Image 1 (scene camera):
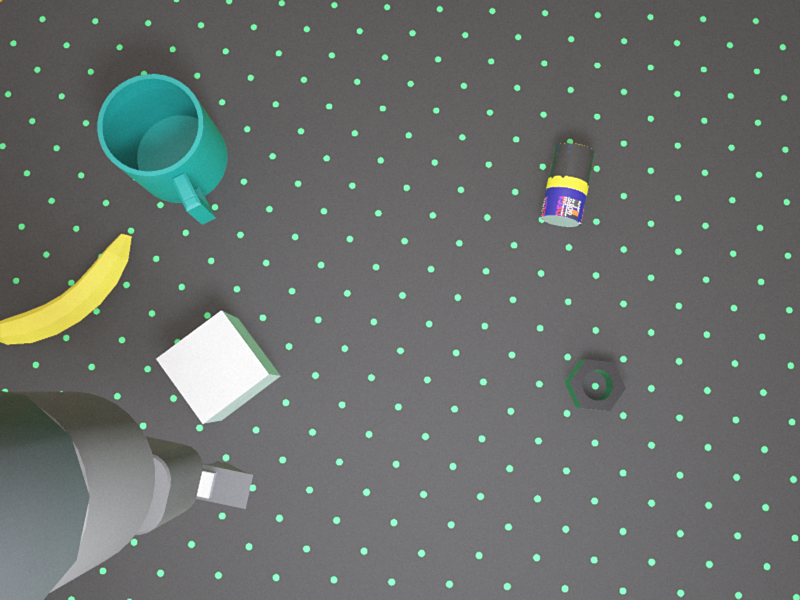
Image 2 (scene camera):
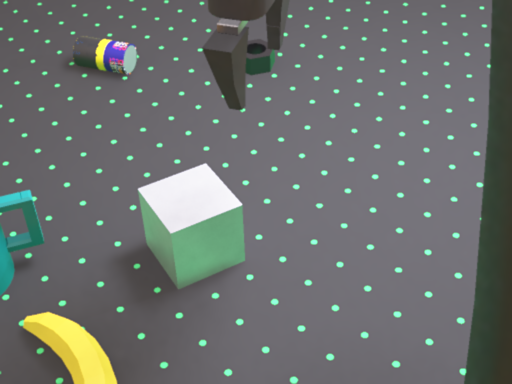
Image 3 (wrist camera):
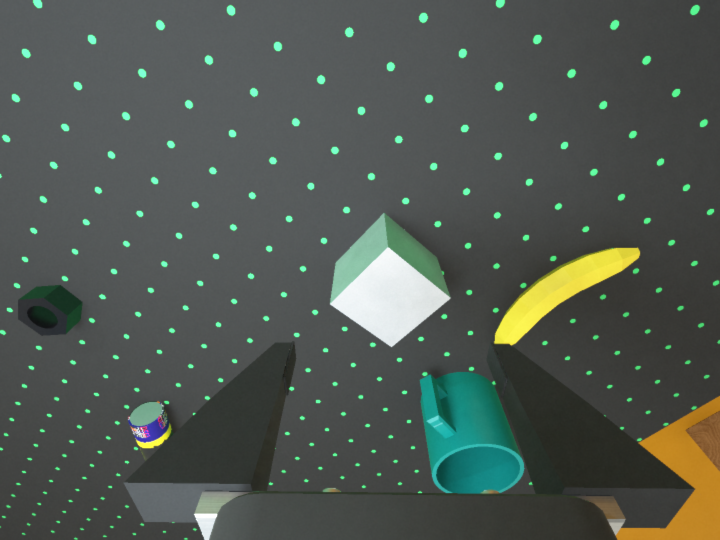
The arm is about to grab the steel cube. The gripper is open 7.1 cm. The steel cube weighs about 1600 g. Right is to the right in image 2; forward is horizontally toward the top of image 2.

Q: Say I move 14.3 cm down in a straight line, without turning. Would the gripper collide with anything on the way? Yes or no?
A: No
